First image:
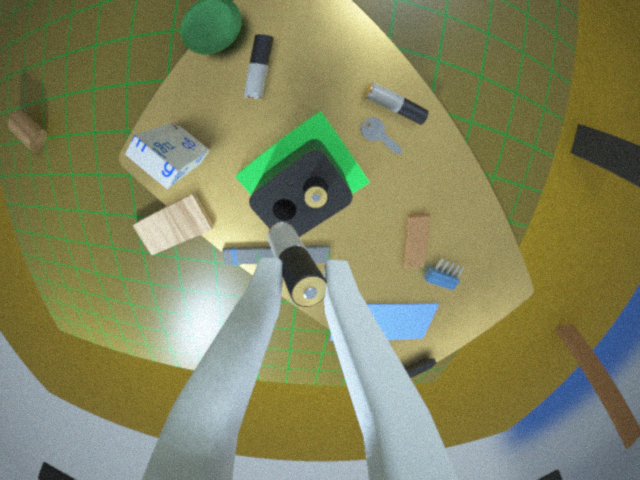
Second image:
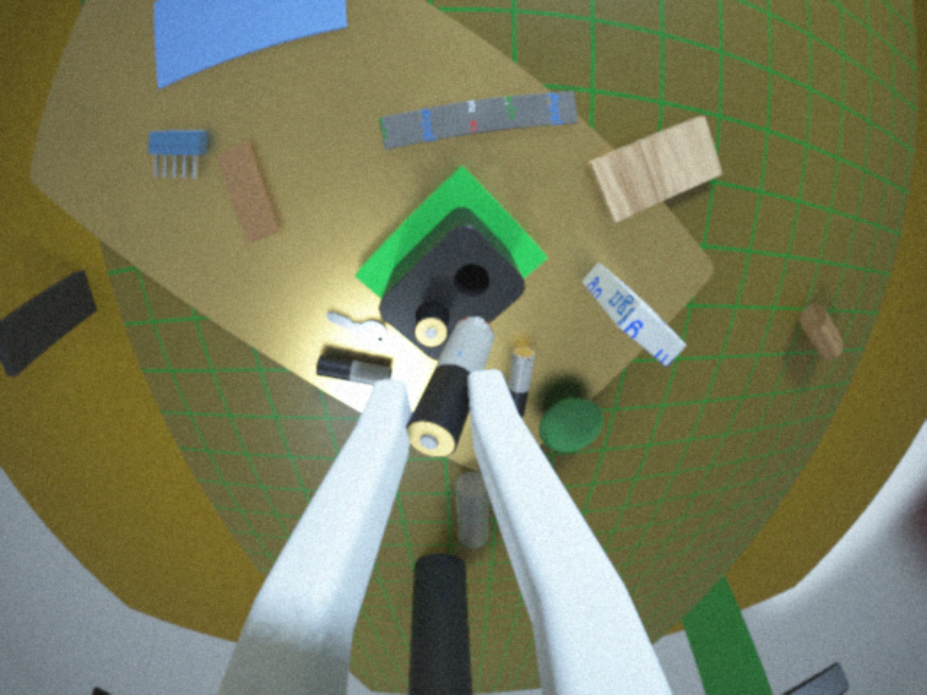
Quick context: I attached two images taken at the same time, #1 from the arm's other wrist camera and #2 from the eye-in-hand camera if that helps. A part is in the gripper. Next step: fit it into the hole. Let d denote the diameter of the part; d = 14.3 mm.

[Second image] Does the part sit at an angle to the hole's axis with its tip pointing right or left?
right
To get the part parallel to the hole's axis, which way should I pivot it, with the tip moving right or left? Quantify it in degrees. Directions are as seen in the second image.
left, 17°
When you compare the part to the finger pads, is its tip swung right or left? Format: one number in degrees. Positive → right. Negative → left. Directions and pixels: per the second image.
17
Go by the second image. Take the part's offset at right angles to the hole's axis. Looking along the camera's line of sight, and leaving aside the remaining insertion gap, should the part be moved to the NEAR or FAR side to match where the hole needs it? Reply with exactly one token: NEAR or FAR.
NEAR
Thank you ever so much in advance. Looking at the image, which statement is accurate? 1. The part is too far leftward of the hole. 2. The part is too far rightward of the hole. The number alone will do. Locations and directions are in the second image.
1
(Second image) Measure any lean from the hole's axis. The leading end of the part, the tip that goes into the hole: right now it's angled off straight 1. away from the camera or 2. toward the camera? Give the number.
2
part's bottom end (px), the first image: (281,234)
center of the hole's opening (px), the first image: (284,209)
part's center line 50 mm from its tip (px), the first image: (309,291)
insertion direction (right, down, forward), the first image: [-0.03, -0.50, 0.87]
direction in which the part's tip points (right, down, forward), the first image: [-0.32, -0.42, 0.85]
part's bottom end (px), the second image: (474,333)
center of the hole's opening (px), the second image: (471,280)
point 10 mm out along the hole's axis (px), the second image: (473,289)
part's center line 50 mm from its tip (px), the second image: (429,440)
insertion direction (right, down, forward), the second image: [-0.03, -0.50, 0.87]
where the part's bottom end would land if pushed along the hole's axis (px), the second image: (469,290)
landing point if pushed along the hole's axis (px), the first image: (286,203)
